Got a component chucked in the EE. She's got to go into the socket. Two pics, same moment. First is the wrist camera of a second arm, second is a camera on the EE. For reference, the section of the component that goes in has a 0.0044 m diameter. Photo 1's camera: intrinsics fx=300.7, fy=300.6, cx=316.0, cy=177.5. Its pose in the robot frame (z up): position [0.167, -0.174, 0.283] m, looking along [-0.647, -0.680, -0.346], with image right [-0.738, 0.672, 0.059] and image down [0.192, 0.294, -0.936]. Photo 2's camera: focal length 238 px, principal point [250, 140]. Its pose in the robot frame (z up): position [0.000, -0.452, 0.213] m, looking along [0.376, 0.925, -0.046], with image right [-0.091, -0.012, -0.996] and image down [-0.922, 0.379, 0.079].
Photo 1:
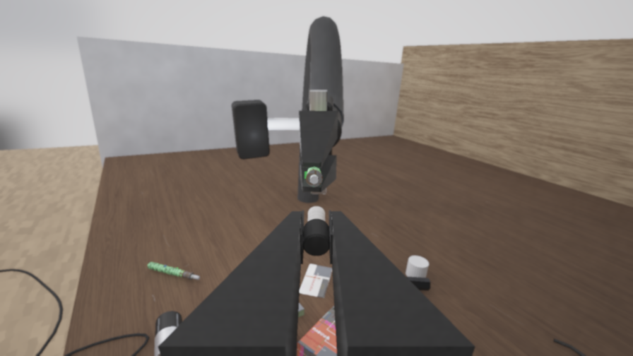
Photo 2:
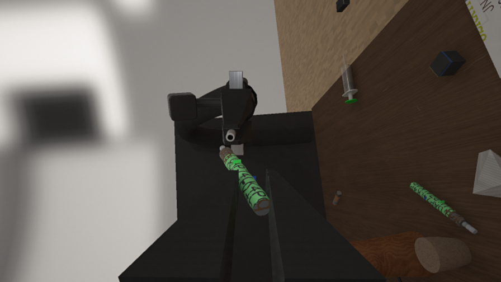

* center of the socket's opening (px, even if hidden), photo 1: [316, 213]
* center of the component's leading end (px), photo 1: [314, 180]
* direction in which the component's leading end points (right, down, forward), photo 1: [0.01, 0.08, -1.00]
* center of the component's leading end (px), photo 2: [222, 148]
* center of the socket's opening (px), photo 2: [230, 137]
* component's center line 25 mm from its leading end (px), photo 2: [231, 161]
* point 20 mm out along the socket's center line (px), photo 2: [228, 145]
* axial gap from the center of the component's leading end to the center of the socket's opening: 28.1 mm
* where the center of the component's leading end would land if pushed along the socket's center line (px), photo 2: [226, 136]
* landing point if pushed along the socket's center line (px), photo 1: [313, 206]
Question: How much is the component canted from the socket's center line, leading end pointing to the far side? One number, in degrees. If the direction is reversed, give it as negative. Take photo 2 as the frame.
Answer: 7
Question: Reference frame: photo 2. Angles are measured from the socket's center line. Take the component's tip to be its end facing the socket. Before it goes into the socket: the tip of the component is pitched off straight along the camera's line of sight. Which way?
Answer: Away from the lens
